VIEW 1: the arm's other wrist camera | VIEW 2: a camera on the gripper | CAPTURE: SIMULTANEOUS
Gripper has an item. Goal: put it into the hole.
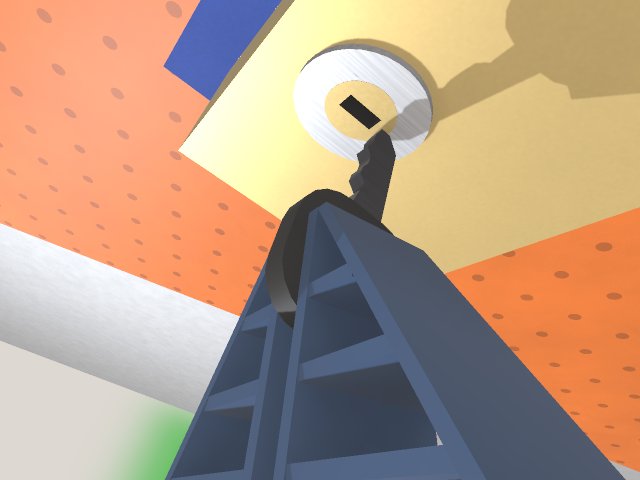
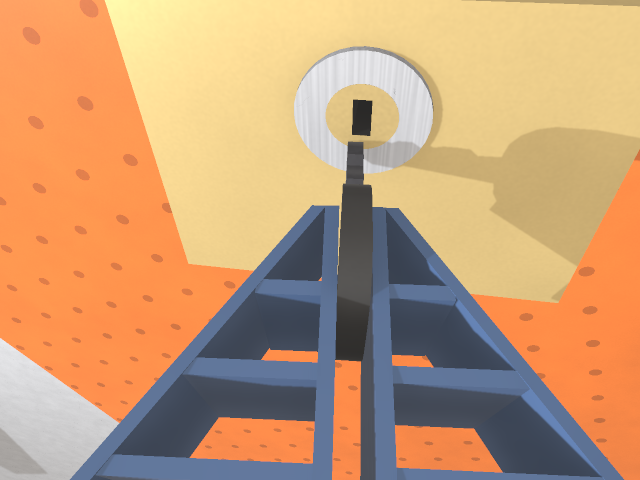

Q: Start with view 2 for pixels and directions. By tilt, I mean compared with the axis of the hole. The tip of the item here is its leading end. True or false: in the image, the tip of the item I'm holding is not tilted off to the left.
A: False
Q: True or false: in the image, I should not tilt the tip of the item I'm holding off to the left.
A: True
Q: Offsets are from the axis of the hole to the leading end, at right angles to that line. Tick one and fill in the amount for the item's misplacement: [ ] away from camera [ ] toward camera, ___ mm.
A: Away from camera, 5 mm
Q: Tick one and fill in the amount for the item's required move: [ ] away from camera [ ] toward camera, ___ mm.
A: Toward camera, 5 mm
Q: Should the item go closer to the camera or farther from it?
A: Closer
